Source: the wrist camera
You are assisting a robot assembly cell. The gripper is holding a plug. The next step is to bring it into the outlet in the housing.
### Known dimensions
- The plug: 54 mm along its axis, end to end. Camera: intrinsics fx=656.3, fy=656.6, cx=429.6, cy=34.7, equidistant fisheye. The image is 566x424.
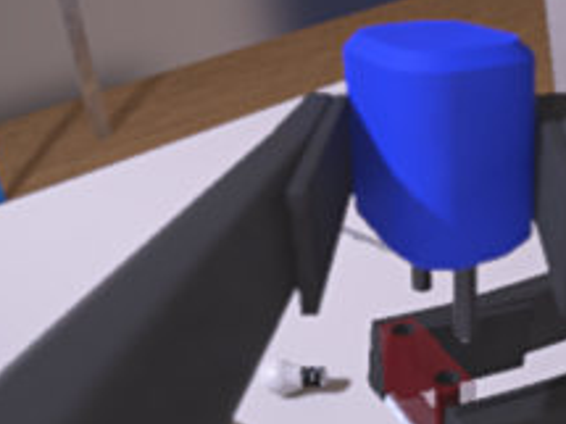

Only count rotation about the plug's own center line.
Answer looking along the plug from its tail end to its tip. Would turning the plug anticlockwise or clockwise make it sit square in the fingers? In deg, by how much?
26° clockwise
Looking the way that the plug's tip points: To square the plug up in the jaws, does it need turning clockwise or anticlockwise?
clockwise
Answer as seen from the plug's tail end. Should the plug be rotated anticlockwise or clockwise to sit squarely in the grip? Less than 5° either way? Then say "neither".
clockwise
